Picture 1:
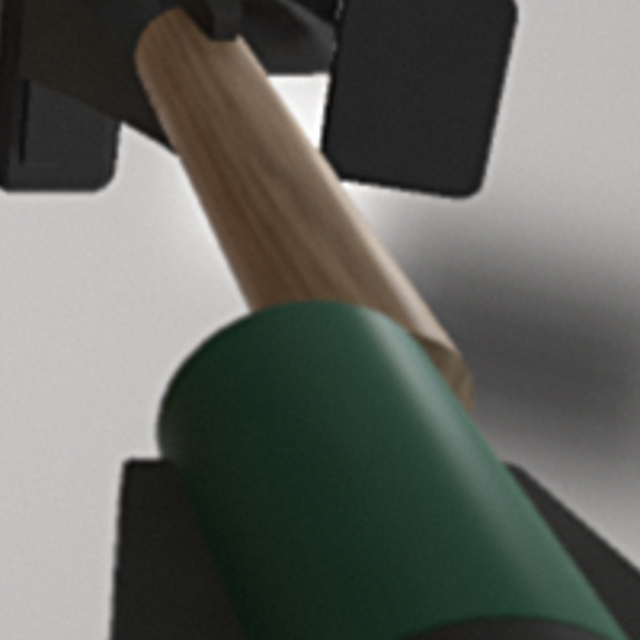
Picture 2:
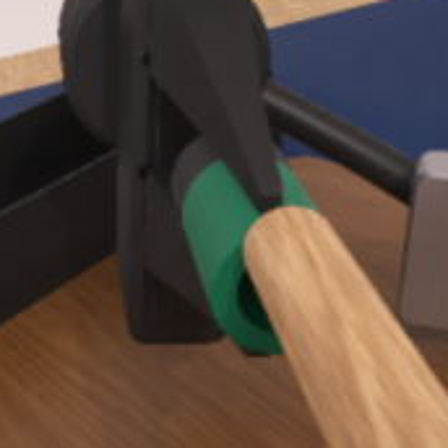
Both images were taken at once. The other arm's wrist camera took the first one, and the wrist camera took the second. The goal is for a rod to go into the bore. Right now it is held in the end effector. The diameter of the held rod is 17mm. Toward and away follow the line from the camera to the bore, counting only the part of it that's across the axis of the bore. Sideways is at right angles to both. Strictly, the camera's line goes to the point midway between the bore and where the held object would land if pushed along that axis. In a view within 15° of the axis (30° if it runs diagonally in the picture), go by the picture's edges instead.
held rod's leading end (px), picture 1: (386,404)
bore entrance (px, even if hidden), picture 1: (294,417)
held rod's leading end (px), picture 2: (289,249)
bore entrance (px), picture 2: (282,292)
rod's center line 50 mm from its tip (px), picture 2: (365,384)
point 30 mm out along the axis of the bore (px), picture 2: (323,375)
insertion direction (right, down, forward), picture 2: [0.00, -0.36, 0.93]
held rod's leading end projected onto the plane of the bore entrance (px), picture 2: (286,244)
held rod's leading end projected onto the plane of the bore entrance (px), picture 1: (395,418)
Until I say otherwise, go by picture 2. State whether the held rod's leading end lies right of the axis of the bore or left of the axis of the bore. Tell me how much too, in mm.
right, 4.7 mm
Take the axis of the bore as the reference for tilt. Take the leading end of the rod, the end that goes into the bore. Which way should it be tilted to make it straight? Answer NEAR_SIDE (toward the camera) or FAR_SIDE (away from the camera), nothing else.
NEAR_SIDE
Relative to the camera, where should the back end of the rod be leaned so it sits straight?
Away from the camera
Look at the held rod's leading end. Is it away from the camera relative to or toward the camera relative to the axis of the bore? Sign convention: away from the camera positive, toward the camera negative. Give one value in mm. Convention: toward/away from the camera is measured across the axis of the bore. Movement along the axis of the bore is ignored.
-8.9
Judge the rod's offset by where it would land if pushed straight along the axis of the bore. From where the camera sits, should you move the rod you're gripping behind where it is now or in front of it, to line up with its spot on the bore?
Behind
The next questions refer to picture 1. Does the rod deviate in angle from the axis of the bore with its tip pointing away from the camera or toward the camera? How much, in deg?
toward, 2°
